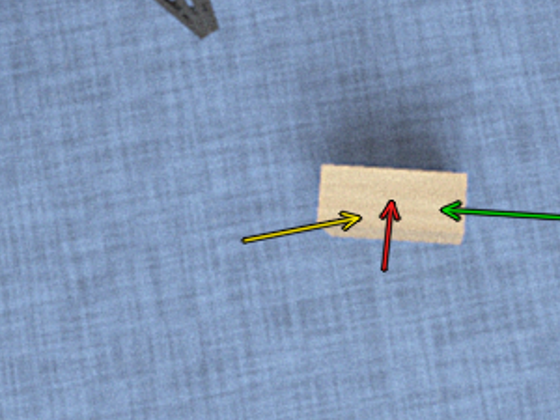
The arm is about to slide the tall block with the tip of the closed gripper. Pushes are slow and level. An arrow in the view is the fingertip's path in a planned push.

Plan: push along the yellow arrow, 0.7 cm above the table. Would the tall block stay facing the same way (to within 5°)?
Yes.
